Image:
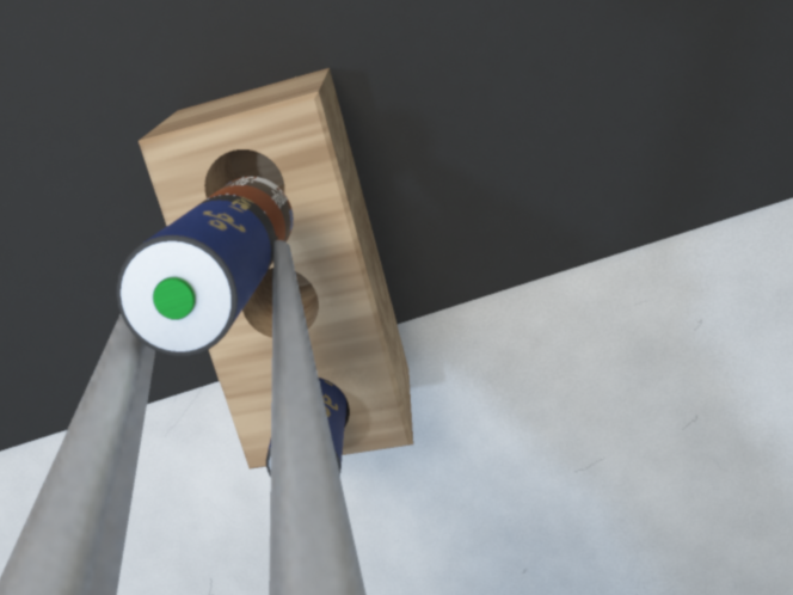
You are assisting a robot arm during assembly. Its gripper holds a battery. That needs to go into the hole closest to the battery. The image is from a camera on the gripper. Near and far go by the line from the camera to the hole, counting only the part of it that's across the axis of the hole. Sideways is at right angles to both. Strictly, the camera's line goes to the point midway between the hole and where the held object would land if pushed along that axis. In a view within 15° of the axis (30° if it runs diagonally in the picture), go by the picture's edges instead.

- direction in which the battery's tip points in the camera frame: [0.21, -0.20, 0.96]
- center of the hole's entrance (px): (244, 188)
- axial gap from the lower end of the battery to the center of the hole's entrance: 29.3 mm

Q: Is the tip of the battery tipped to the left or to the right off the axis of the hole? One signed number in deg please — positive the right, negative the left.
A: 5

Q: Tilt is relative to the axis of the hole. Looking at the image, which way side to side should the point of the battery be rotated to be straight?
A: Left

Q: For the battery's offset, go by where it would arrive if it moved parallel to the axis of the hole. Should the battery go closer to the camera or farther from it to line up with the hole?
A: Farther

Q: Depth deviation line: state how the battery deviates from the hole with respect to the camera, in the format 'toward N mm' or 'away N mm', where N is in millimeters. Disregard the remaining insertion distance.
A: toward 4.2 mm
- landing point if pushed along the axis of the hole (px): (268, 185)

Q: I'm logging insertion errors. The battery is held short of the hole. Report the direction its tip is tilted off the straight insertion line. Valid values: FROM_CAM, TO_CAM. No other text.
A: FROM_CAM

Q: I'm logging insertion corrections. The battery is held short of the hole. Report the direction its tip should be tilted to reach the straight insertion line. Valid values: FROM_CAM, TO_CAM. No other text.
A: TO_CAM
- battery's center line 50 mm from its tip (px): (204, 267)
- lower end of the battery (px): (252, 217)

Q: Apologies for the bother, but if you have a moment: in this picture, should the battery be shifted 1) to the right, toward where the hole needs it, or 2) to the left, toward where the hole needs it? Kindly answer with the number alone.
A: 2

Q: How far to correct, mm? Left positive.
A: 5.5 mm
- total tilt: 7°
